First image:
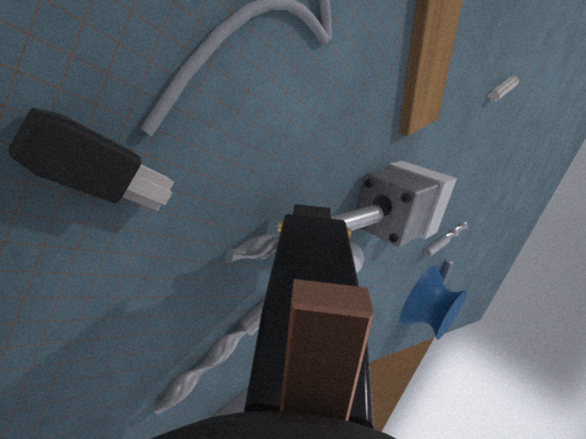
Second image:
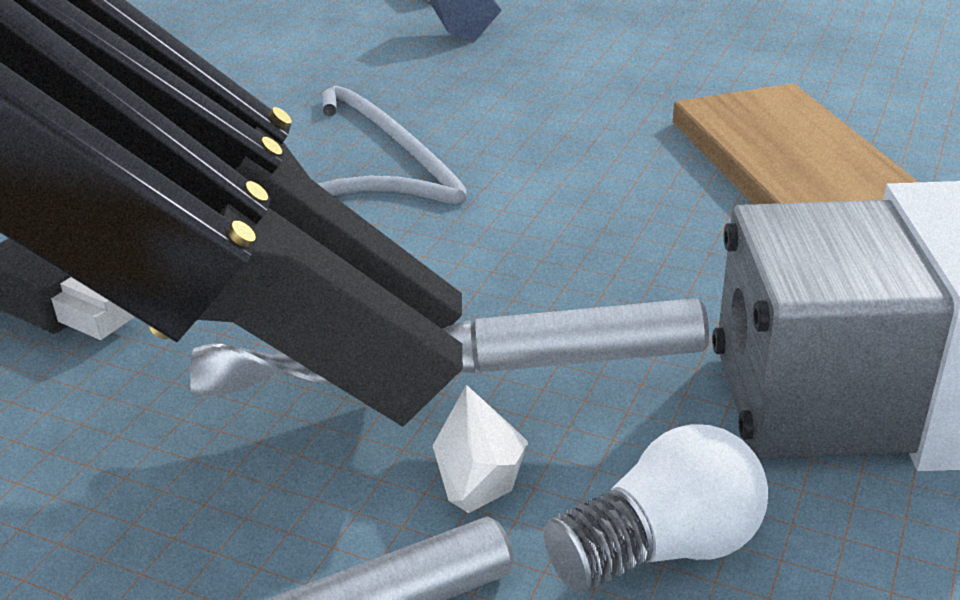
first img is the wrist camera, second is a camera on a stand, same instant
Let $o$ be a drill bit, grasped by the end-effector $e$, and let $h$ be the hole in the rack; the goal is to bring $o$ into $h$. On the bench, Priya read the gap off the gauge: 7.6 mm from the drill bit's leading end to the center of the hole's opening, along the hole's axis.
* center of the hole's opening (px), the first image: [382, 205]
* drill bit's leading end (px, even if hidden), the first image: [376, 213]
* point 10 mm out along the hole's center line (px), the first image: [373, 208]
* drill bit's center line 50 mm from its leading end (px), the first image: [319, 230]
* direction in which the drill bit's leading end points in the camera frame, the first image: [0.79, -0.18, 0.59]
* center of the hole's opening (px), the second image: [738, 322]
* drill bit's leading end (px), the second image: [705, 324]
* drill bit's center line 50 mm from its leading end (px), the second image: [458, 347]
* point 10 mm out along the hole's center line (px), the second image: [690, 324]
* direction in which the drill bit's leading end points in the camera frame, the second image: [0.99, -0.09, -0.04]
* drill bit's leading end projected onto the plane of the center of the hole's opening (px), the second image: [743, 323]
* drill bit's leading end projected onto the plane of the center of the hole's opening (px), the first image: [383, 210]
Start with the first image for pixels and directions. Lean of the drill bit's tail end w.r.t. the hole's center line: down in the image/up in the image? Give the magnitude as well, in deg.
up, 3 deg
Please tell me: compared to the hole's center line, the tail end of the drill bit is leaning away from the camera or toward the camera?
away
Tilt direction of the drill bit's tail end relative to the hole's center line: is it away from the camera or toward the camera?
away
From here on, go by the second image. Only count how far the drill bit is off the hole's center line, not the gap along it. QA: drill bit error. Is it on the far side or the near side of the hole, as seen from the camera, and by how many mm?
Near side, 4 mm
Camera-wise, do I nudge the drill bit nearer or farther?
farther
